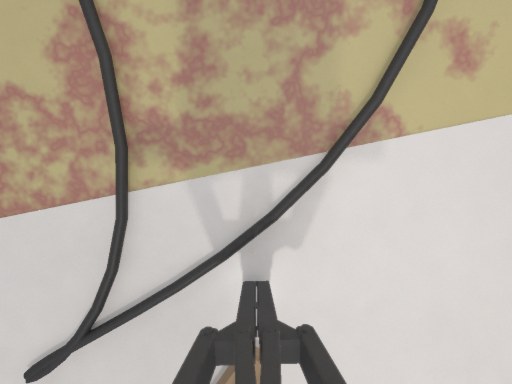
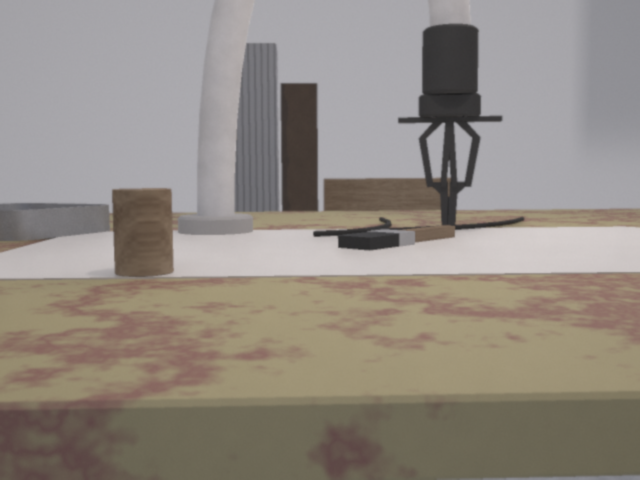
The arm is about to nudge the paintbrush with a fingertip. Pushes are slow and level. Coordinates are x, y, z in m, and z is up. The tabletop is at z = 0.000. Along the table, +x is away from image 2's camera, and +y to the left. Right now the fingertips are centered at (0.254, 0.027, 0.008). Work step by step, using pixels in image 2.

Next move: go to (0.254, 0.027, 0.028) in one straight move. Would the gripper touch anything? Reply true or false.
Path of the gripper's tip: (448, 226) to (448, 209)
Height above the table: 0.008 m to 0.028 m
Nothing is in the way.
Answer: false
